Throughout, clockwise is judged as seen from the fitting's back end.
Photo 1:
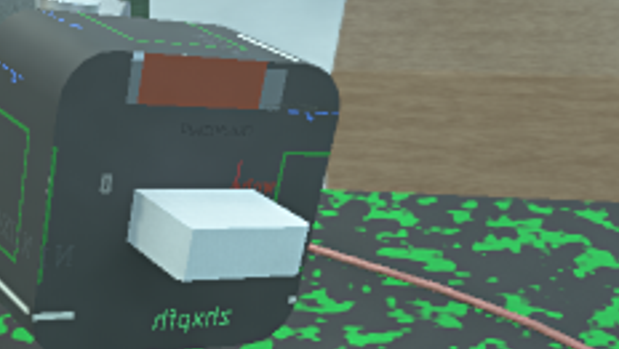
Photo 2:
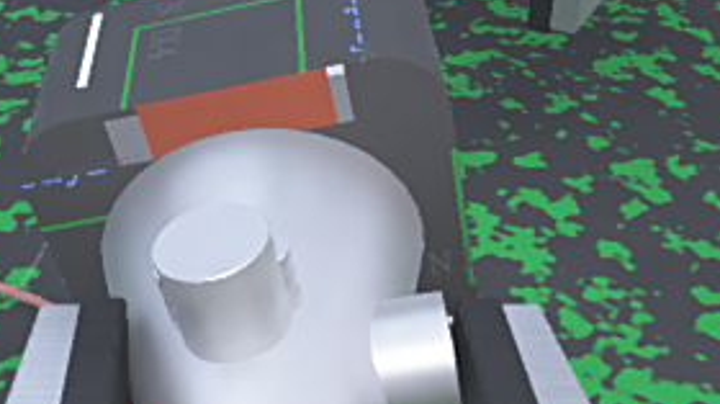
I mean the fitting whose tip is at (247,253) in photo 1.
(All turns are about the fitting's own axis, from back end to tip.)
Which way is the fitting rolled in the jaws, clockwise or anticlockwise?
anticlockwise
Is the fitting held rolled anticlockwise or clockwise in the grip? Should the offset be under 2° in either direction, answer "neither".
anticlockwise
